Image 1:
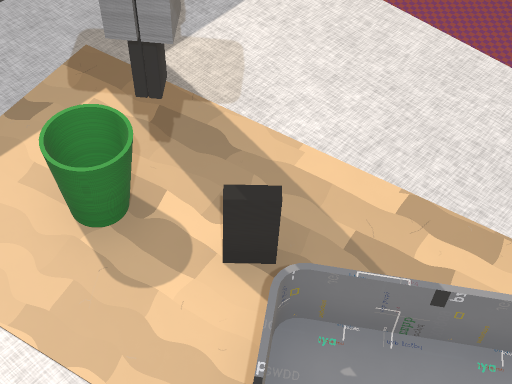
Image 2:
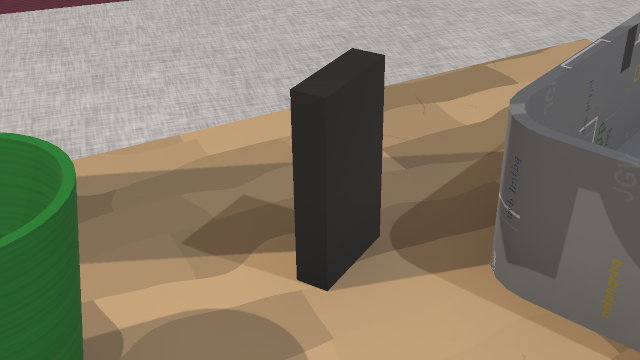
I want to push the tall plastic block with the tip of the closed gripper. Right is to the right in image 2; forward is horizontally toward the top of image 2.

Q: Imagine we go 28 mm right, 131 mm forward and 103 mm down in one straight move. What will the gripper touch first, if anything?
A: Nothing
